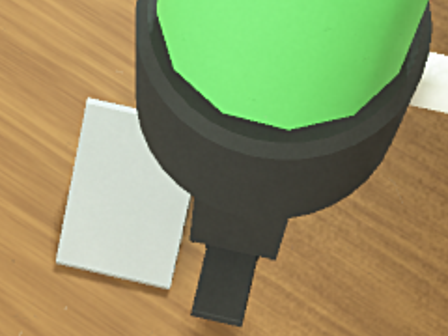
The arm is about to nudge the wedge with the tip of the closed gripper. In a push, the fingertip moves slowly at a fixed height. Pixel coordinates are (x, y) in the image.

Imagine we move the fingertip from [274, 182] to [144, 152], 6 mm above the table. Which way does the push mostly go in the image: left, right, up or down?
left

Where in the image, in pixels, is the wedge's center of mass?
[134, 181]

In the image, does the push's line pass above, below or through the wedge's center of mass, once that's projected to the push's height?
Above it

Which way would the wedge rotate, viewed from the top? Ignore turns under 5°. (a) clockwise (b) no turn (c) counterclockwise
c
